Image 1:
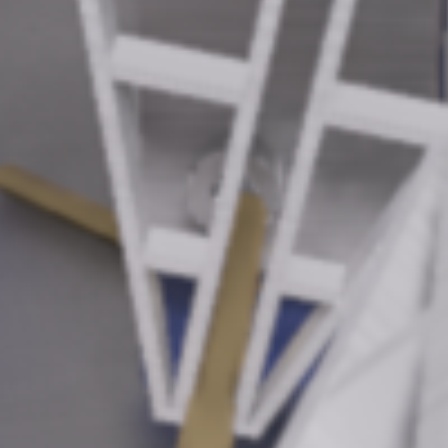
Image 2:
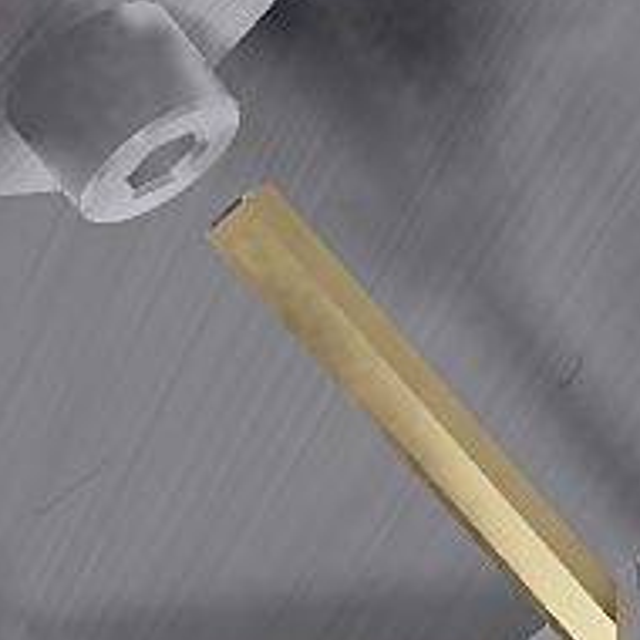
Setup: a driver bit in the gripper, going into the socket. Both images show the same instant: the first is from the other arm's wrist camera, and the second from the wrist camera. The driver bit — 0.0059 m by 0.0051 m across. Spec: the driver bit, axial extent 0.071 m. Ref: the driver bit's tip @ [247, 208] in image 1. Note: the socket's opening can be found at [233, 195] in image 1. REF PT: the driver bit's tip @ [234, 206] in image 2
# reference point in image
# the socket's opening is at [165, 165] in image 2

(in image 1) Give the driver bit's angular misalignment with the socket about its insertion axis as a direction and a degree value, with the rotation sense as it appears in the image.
clockwise 12 deg

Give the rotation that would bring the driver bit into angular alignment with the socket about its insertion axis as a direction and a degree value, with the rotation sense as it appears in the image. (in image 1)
anticlockwise 12 deg

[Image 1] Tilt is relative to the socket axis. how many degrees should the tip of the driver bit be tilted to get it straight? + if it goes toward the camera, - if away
-12°

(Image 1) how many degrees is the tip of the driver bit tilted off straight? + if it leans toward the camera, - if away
+12°
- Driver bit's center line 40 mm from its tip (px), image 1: [214, 391]
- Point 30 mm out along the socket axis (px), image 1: [216, 281]
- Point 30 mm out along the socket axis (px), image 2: [439, 514]
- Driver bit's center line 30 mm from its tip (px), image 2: [523, 537]
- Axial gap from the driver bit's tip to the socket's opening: 5.4 mm
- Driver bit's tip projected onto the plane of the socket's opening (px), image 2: [184, 142]
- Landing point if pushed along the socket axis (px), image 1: [250, 193]
